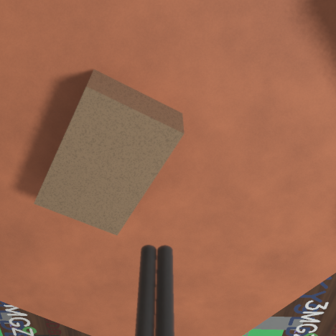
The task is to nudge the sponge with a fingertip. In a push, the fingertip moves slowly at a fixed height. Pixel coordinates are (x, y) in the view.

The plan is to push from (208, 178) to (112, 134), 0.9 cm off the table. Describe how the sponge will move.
It slides, and turns counterclockwise by about 30° (seen from above).
